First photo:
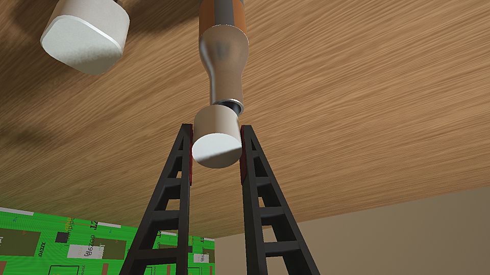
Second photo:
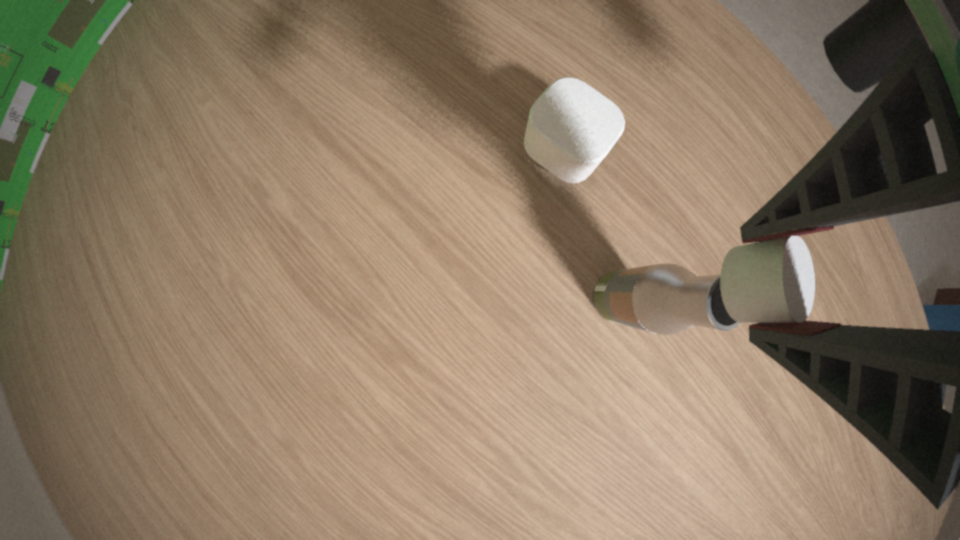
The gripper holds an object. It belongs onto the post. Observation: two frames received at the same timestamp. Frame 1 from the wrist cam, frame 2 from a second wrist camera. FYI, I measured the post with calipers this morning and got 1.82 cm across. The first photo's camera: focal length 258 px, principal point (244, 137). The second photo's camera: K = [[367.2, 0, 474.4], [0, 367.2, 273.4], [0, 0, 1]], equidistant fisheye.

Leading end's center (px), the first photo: (216, 122)
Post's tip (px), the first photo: (227, 110)
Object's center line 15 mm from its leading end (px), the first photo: (217, 142)
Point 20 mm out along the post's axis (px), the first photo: (228, 143)
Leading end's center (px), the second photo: (740, 284)
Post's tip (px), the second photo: (728, 302)
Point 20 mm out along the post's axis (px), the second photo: (768, 304)
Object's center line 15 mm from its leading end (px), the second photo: (782, 280)
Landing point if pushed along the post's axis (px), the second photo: (726, 284)
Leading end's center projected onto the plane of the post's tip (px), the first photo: (216, 110)
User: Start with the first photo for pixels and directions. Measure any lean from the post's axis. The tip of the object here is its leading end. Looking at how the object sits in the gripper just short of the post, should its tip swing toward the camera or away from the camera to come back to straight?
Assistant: Its tip should swing 17° toward the camera.
